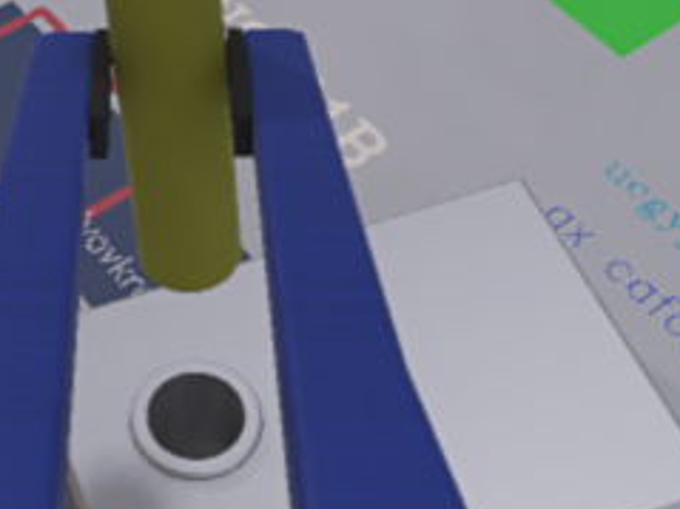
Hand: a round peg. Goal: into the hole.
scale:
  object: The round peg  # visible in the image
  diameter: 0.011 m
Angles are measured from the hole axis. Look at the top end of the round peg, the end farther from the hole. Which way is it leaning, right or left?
Left
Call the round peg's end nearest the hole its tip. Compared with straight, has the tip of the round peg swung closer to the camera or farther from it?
closer
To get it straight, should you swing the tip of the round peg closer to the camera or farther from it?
farther
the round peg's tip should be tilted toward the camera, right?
no
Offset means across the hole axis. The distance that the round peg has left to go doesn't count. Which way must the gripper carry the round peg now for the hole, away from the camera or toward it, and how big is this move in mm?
Toward the camera, 0.7 mm.
